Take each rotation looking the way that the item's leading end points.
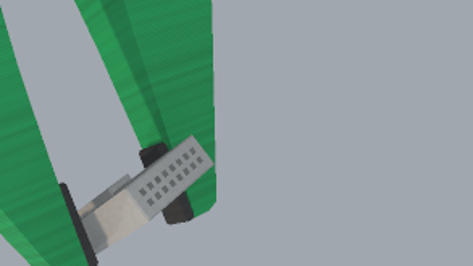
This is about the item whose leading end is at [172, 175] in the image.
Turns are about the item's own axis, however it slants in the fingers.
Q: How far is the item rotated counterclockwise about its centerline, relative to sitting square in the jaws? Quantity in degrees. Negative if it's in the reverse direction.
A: -13
